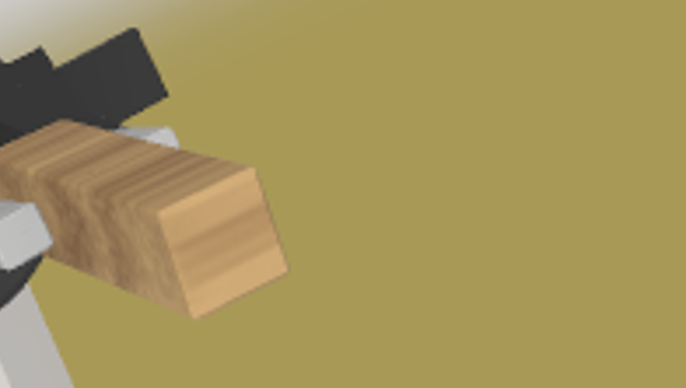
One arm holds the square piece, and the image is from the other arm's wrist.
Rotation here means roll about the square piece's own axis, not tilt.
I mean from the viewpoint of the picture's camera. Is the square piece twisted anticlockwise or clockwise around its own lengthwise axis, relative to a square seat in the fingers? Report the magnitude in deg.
4° clockwise
